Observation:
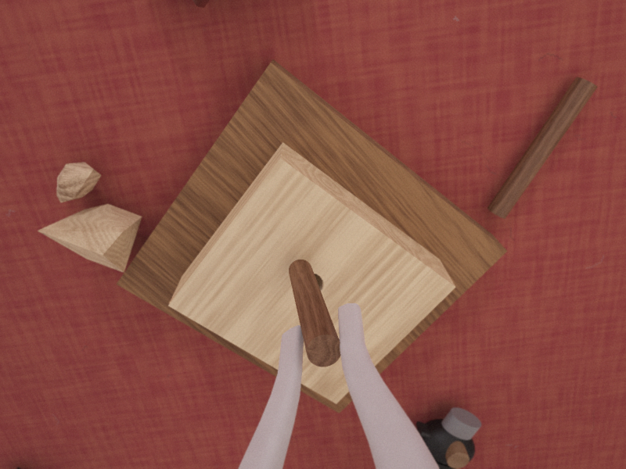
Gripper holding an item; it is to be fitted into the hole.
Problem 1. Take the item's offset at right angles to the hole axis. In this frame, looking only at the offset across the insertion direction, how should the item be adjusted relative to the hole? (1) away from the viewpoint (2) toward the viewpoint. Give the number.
1
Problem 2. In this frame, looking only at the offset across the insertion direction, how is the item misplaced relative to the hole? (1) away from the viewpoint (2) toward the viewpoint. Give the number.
2
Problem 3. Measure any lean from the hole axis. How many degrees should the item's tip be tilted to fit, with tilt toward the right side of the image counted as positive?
5.8°
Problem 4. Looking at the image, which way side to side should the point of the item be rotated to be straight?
Right
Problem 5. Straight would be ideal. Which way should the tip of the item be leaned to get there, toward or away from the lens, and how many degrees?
Toward the lens, 9.7°
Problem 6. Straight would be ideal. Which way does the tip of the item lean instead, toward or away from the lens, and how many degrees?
Away from the lens, 9.7°
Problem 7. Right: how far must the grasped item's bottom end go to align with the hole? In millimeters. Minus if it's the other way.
3.9
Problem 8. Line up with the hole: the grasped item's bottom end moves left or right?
Right
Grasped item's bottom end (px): (300, 270)
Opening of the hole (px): (309, 284)
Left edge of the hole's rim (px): (296, 285)
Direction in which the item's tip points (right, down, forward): [-0.12, -0.25, 0.96]
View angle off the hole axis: 30.4°
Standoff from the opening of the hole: 1.1 mm
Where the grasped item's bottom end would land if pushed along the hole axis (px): (300, 269)
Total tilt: 11.3°
